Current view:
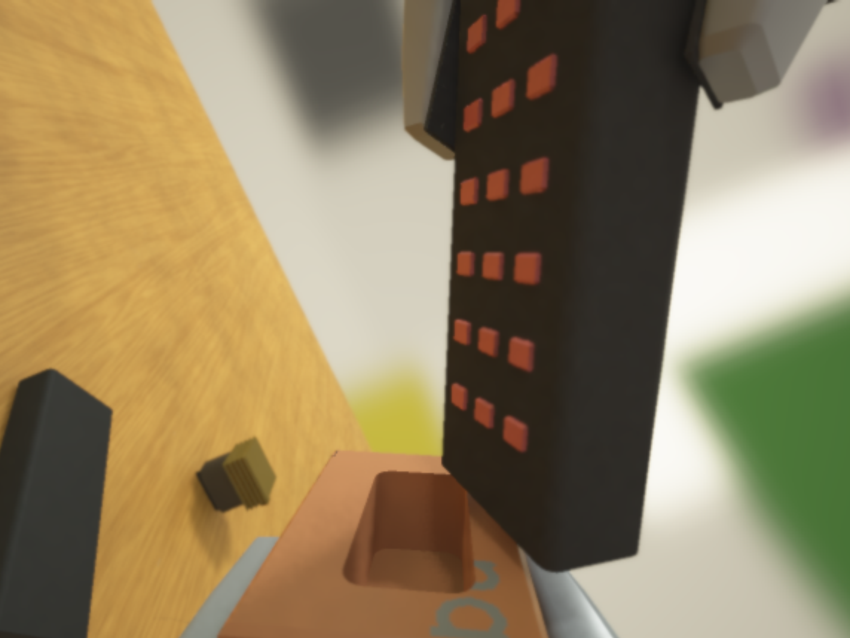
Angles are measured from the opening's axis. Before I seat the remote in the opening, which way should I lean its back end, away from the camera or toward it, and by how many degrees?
Away from the camera, by 3 degrees.
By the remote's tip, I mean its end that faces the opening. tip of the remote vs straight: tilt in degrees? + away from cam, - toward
+3°
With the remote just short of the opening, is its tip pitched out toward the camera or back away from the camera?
Back away from the camera
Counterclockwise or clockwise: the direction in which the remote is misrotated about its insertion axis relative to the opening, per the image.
counterclockwise
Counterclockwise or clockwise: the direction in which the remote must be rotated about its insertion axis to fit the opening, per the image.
clockwise
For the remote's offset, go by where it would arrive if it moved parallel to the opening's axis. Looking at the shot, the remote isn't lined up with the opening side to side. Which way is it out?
Right
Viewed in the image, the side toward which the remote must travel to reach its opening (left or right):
Left
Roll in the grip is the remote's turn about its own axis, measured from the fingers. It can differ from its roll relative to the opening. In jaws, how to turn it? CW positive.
-24°
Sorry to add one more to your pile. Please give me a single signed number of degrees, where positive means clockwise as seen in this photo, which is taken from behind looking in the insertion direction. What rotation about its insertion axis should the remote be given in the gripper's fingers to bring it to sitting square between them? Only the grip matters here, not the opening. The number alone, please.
-24
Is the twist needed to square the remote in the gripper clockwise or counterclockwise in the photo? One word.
counterclockwise
